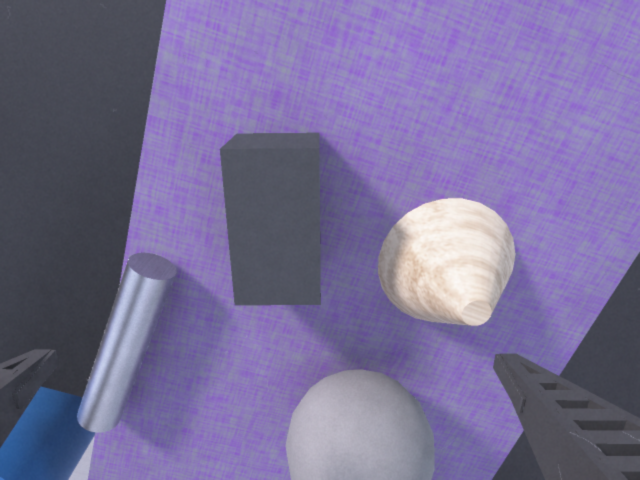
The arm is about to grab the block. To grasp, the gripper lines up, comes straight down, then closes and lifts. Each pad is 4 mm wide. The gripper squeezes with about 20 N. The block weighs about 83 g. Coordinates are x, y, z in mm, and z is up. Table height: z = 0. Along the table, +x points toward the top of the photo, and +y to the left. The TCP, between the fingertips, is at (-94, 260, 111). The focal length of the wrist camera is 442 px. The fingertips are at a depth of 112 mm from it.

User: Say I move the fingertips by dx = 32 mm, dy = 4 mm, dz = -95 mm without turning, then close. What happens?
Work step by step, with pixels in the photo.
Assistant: Open fingertips: (153, 153) and (413, 156)
Their height above the table: 16 mm
Way in: clear.
The fingers overlap it by 21 mm from their tips.
Width at the pads: 36 mm
Once gripped, the pads press on it head-on.
Weight: about 83 g
Center of mass: (277, 217), 27 mm horizontally from the middle of where it's gripped
The pads can hold that.
Answer: It's held firmly, and lifts cleanly.

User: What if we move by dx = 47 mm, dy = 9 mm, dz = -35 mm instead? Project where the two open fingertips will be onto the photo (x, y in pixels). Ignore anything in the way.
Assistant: (56, 144) and (442, 149)

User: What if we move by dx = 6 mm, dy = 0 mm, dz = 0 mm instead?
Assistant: (52, 336) and (497, 340)

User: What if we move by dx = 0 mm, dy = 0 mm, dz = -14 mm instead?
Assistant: (85, 325) and (475, 329)

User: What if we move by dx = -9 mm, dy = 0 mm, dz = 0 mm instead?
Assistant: (65, 385) and (488, 388)

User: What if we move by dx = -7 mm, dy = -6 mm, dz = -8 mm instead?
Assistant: (100, 358) and (499, 362)

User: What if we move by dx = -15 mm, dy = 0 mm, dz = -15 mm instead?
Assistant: (96, 366) and (468, 369)
